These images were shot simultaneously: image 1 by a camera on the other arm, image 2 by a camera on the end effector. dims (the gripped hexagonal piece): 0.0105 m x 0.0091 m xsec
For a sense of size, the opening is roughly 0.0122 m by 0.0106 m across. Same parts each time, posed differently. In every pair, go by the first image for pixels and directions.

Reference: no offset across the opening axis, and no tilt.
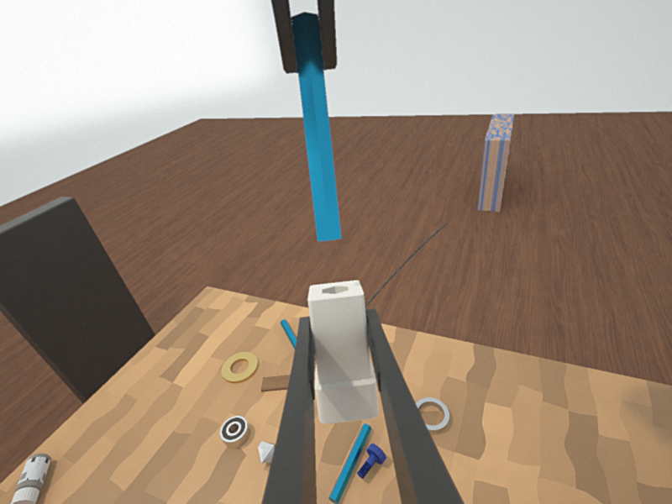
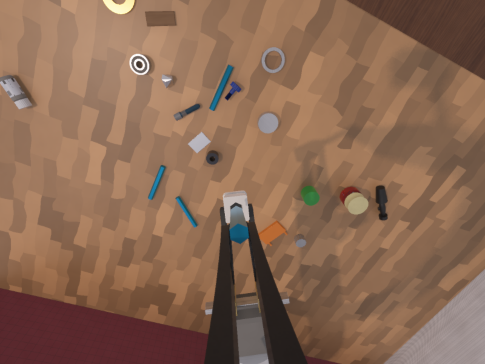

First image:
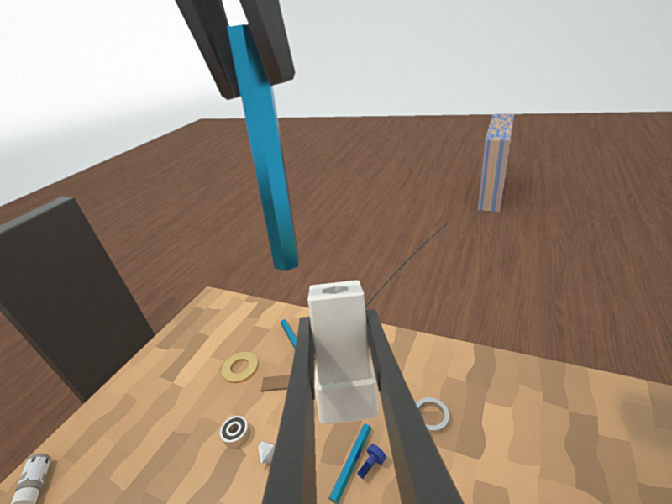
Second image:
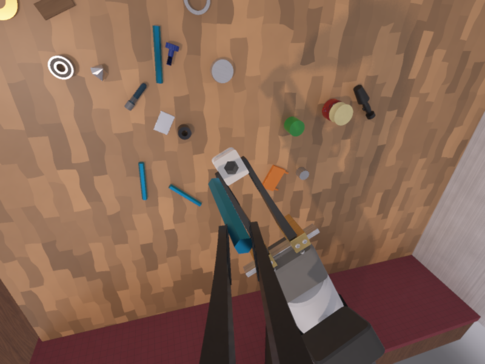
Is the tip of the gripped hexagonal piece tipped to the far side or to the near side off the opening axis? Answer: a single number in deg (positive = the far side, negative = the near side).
19
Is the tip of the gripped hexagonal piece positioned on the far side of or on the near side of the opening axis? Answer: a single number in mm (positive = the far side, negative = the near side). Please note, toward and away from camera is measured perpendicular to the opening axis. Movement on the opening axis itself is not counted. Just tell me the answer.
-1.2
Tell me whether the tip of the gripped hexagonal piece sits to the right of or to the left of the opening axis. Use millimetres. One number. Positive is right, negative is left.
-17.3
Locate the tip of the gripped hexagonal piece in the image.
(287, 264)
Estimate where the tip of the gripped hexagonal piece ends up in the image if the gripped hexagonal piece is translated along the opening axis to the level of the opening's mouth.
(291, 296)
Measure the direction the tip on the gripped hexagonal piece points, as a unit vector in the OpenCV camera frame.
[0.08, 0.87, 0.50]
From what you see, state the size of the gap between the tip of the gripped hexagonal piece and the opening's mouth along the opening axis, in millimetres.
12.8

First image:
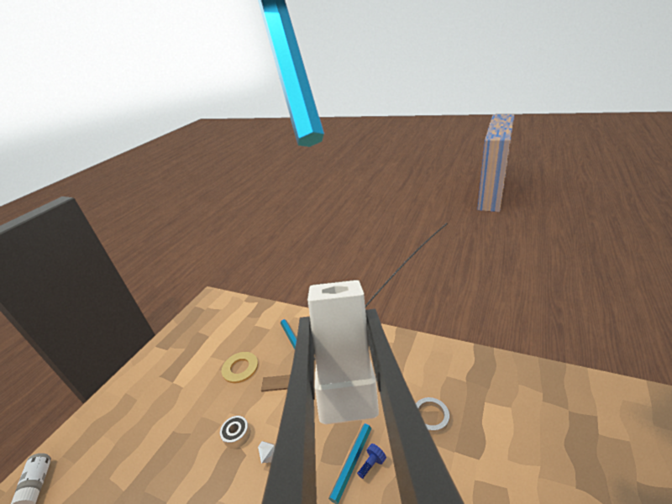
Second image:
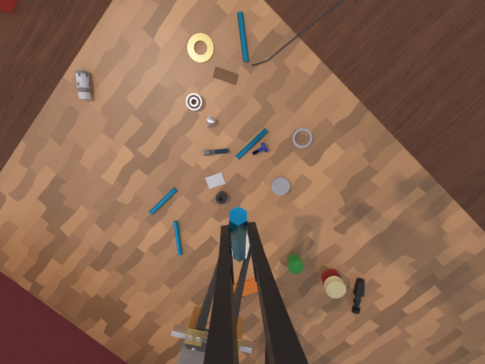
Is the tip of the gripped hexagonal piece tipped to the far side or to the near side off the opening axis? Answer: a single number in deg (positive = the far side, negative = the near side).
-20
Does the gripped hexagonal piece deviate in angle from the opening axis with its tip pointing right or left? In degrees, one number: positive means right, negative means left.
9
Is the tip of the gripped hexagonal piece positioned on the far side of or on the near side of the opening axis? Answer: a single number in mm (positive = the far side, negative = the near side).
-3.9
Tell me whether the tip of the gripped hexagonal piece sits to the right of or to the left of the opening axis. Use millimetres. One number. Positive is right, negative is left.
-2.7
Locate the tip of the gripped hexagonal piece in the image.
(310, 139)
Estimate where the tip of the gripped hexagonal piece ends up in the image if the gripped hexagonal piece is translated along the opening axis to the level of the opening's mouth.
(328, 293)
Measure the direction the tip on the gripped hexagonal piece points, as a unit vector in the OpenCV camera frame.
[0.27, 0.95, -0.15]
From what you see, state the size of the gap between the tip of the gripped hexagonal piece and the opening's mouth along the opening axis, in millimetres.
57.0
